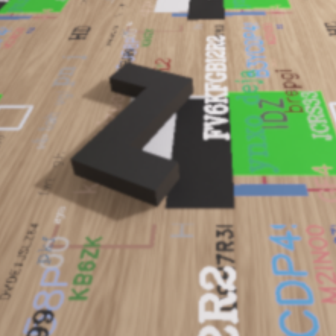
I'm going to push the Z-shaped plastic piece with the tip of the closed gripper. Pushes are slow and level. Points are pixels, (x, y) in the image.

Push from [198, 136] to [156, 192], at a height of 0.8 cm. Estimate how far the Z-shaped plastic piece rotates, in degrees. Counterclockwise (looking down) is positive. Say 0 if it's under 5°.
-20

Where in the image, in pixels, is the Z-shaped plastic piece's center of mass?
[139, 121]

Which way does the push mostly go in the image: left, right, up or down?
down
